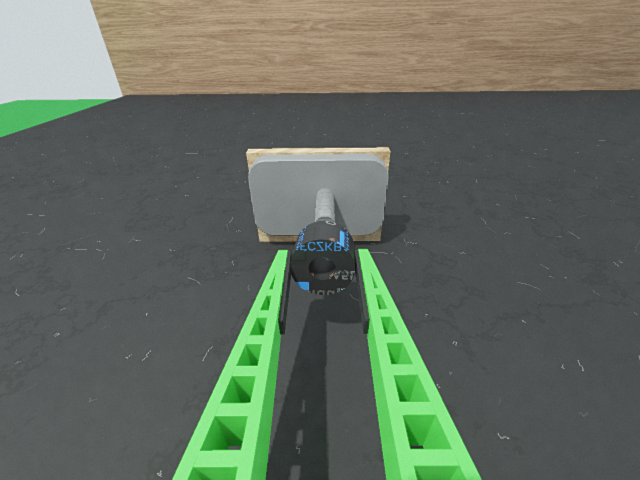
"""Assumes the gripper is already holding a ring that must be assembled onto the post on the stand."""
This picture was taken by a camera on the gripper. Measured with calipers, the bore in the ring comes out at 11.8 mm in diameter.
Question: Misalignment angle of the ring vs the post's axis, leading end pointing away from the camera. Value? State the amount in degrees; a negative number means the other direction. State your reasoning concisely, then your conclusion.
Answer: If it were straight, the ring would be seen about 36° from end-on
It's seen about 29° from end-on
Its tail end leans 36 - 29 = 7° towards the camera, so its leading end points away from the camera
So: 7

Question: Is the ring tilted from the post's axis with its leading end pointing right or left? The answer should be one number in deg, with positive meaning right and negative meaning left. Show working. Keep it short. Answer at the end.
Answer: Leading end at [324, 247]
10 mm back along its center line: [323, 257]
If it were straight, that would be at [324, 259]
The difference has a component of 1.2 px left
At about 2.19 px/mm, that's 1.2 / 2.19 = 0.5 mm
Its tail end leans asin(0.5 / 10) = 3° that way, so its leading end points right
So: 3
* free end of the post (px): [324, 225]
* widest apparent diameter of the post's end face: 20 px
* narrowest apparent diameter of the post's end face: 17 px
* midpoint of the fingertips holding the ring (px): [323, 256]
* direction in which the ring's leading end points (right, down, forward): [0.07, -0.46, 0.88]
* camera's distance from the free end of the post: 16.8 cm
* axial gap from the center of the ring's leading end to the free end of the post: 20.4 mm
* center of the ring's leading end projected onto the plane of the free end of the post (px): [324, 224]
